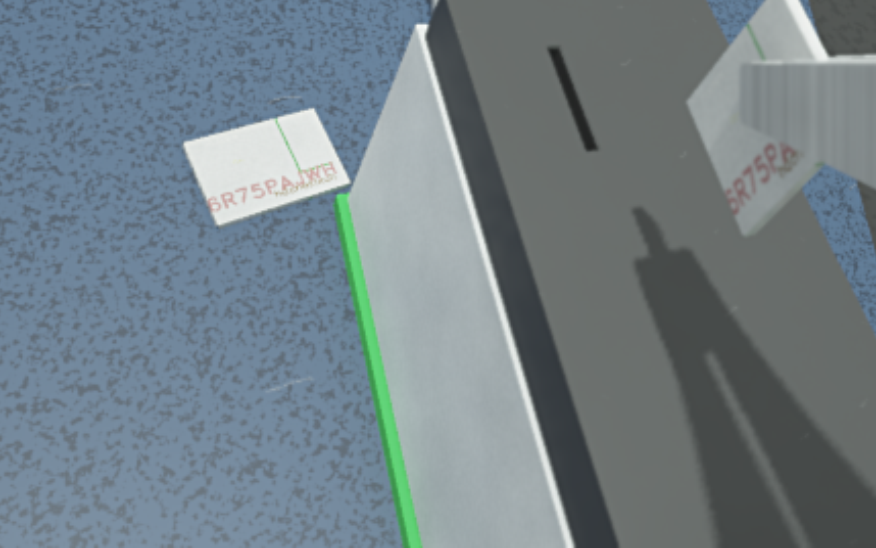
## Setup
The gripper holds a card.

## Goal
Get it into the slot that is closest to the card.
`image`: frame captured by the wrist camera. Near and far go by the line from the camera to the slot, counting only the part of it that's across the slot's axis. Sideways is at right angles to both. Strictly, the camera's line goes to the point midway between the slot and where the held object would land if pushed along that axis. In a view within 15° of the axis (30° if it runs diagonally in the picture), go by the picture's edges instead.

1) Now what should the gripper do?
Swing the card's back end 2.5° left and 3.2° away from the camera, pivoting on its leading end. Shift the card 28.0 mm left and 22.6 mm away from the camera. Then slide it straight in.
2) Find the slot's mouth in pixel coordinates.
[572, 96]
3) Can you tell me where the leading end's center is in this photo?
[718, 166]
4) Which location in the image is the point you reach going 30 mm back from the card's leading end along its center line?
[812, 59]
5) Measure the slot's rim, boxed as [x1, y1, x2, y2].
[548, 46, 599, 150]
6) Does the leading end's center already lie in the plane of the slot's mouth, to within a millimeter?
no
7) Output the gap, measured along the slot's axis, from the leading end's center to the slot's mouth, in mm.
29.9 mm
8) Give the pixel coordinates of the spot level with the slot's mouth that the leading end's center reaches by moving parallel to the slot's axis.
[646, 262]
